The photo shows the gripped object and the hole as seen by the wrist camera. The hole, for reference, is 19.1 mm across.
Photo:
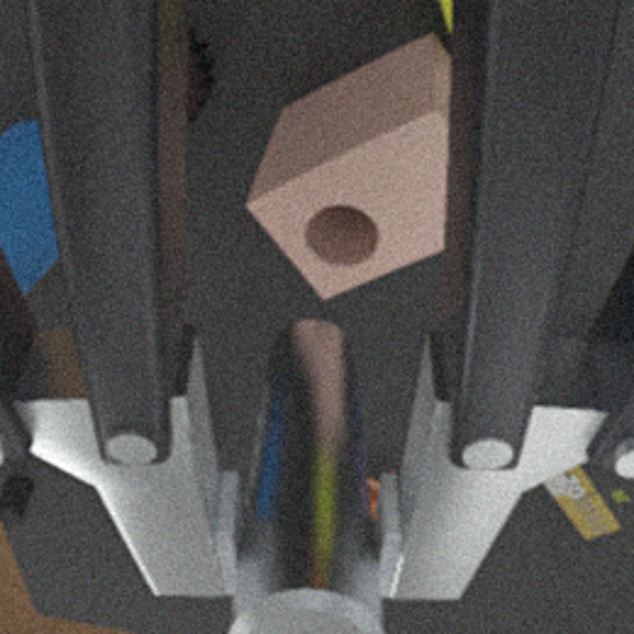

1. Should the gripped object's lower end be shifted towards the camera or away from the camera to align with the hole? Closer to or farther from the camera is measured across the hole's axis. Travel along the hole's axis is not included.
Away
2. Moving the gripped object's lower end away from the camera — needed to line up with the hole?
Yes
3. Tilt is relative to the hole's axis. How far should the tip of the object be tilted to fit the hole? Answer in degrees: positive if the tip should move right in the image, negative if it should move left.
+3°
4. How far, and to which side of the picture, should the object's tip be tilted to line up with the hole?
3° to the right
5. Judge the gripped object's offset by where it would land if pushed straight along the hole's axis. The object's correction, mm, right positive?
2.2 mm
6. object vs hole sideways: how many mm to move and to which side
2.2 mm, right
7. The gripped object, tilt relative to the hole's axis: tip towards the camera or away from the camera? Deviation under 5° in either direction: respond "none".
Away
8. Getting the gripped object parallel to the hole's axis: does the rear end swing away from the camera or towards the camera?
Away
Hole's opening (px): (342, 236)
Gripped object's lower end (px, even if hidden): (311, 357)
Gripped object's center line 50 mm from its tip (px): (309, 478)
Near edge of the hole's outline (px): (347, 206)
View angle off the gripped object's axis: 21°
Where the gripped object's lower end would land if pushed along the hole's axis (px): (334, 228)
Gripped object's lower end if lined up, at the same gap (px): (321, 365)
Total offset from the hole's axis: 3.1 mm
